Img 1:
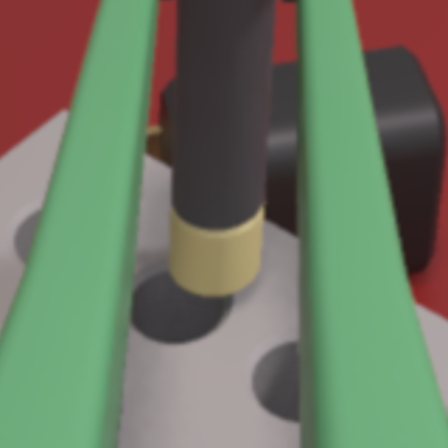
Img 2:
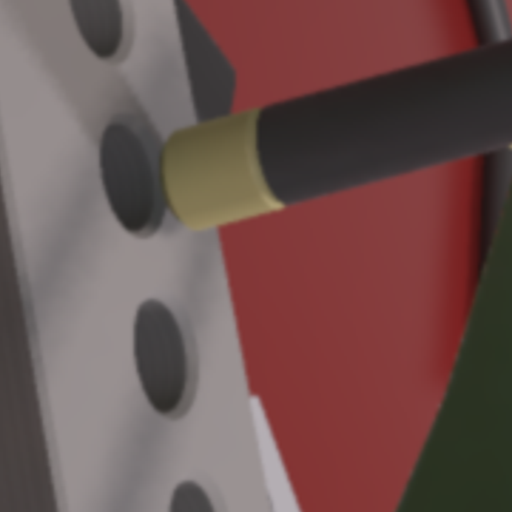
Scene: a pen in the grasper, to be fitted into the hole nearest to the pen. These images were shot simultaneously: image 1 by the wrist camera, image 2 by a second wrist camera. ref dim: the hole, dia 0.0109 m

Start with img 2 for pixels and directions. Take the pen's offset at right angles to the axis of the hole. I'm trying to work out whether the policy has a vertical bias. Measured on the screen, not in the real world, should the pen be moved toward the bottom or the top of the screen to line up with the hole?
Top
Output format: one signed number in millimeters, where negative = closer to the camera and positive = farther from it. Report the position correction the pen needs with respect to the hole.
-5
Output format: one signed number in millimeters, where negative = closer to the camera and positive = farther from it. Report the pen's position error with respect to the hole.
5
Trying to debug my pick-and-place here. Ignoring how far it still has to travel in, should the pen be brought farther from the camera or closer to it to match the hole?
Closer
